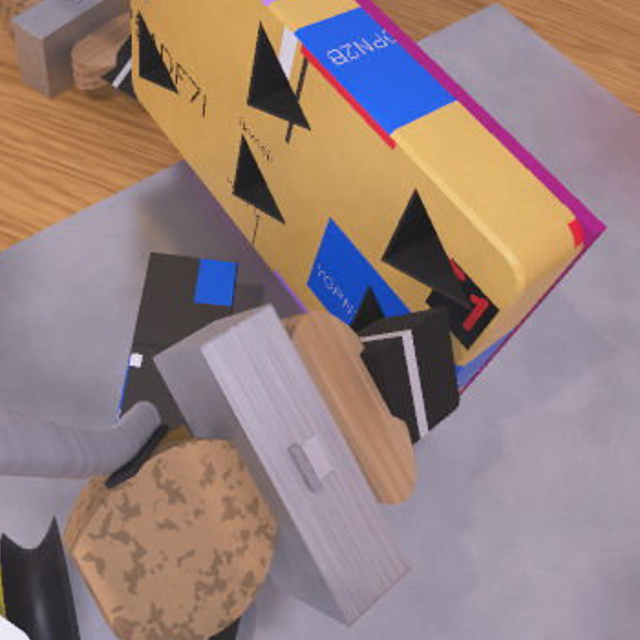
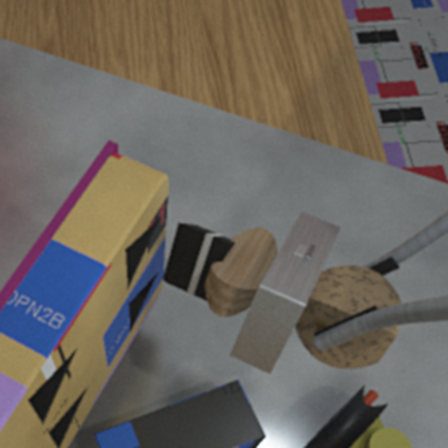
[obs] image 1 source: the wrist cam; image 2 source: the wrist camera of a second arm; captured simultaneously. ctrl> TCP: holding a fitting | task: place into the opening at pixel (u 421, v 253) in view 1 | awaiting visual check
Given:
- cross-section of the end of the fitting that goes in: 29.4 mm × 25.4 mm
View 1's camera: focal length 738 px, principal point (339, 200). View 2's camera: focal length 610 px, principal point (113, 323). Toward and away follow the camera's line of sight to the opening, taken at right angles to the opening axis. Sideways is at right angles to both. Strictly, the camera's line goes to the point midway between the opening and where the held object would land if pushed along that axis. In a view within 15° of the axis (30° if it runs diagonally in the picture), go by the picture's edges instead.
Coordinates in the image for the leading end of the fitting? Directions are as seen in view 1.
(428, 342)
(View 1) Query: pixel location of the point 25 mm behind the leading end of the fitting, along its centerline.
(350, 399)
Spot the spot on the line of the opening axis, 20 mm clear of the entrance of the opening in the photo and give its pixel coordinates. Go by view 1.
(359, 291)
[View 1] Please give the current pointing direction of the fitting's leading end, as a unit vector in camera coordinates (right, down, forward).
[0.75, -0.41, 0.52]
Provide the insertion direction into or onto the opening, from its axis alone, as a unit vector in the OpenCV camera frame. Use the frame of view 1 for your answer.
[0.76, -0.40, 0.51]
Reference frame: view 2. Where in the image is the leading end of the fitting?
(178, 242)
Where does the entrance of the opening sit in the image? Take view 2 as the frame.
(138, 252)
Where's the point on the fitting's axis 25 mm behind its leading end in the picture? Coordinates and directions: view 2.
(235, 267)
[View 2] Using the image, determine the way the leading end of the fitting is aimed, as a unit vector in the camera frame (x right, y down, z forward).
[-0.87, -0.42, 0.24]
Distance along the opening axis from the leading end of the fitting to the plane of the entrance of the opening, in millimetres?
9 mm
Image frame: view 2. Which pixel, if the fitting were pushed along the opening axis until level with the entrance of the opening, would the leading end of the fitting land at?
(158, 233)
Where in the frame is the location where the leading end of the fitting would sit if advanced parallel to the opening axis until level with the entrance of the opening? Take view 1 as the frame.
(453, 324)
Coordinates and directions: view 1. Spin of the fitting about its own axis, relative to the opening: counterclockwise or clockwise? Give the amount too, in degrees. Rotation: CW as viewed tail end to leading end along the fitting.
25° clockwise
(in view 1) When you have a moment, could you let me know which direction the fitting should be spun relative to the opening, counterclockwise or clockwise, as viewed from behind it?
Counterclockwise
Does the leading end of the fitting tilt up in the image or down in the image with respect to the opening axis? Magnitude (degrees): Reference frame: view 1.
1° up
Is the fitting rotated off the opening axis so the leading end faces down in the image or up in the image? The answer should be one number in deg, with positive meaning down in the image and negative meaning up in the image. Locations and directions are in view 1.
-1
